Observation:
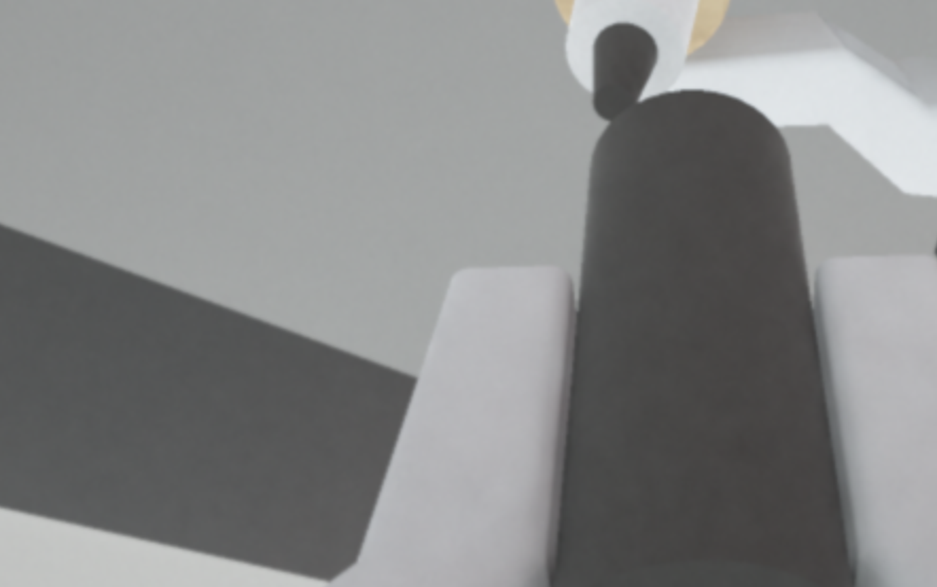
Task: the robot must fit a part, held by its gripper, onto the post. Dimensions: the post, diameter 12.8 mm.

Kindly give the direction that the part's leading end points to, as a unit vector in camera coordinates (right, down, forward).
[0.01, -0.68, 0.73]
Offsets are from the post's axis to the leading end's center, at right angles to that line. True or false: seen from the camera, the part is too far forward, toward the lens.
False
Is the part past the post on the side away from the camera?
Yes
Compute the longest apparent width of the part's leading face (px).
201 px
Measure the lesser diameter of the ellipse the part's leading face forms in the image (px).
164 px
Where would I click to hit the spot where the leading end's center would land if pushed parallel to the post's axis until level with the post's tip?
[694, 135]
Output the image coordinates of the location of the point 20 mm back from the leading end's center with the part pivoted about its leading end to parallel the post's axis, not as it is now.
[672, 331]
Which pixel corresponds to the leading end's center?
[690, 174]
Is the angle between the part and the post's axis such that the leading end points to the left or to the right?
Left
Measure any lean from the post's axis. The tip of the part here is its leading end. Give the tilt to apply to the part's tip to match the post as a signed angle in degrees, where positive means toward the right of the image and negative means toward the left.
+5°
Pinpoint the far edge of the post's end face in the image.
[611, 122]
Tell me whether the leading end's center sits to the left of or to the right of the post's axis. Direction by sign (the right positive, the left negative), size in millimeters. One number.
8
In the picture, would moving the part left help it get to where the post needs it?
Yes
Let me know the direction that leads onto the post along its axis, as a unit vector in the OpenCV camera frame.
[0.09, -0.67, 0.74]
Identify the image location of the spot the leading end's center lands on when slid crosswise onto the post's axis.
[605, 142]
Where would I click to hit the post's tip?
[613, 104]
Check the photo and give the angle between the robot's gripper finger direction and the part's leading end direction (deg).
0°
